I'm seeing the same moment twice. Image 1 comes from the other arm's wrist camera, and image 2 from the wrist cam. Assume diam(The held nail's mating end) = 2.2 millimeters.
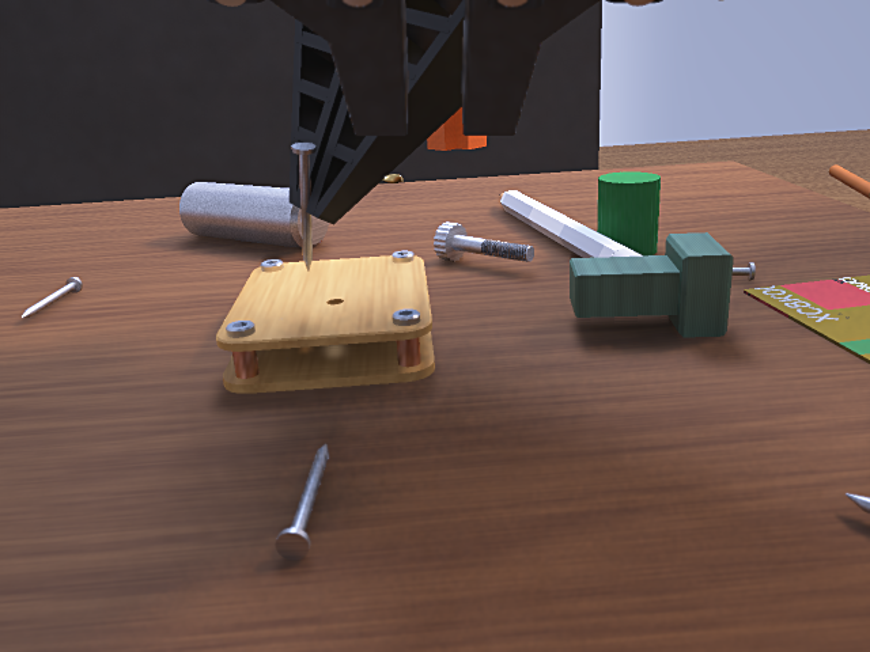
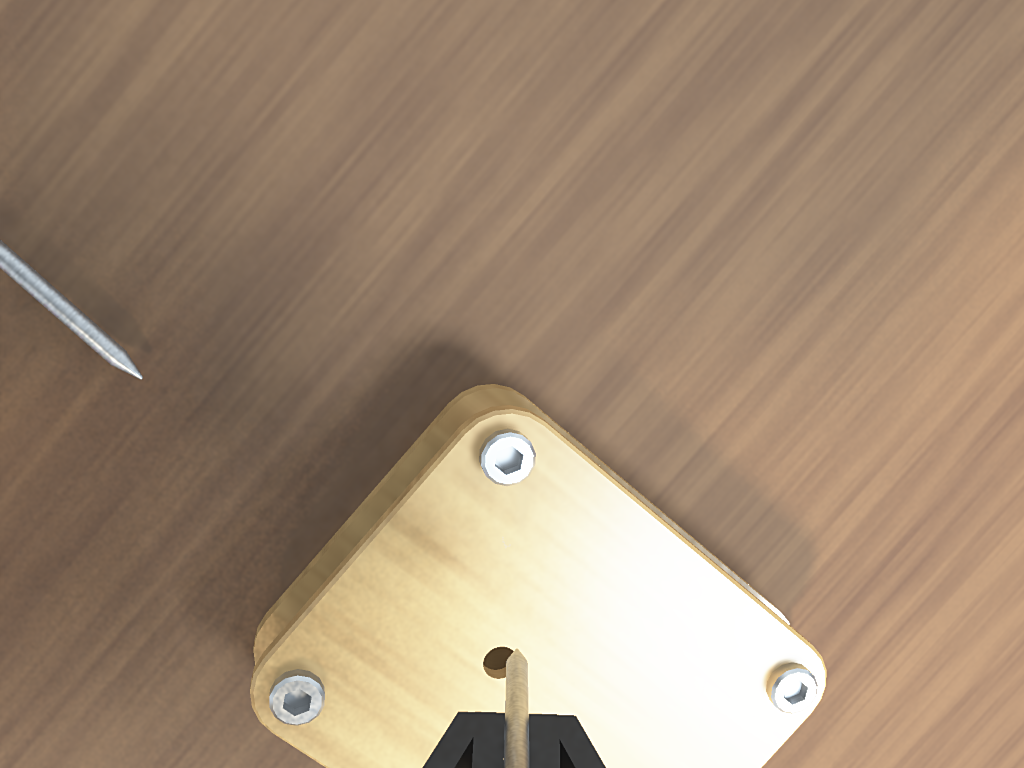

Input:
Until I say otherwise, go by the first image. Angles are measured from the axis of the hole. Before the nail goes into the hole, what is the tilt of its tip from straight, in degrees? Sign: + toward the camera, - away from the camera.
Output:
-11°
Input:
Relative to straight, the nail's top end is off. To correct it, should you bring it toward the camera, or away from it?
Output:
away
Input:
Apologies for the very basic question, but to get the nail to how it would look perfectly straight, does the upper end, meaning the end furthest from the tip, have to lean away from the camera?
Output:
Yes
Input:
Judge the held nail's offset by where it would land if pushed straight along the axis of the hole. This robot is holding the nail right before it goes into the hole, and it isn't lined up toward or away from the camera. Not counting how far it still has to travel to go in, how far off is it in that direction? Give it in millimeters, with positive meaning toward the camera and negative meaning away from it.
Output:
+3.5 mm
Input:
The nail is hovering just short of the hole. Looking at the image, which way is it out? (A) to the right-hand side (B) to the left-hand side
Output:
B
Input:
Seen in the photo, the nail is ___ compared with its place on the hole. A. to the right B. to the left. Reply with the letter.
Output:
B
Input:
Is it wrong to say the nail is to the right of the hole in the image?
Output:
Yes
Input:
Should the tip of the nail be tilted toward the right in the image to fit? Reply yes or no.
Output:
yes
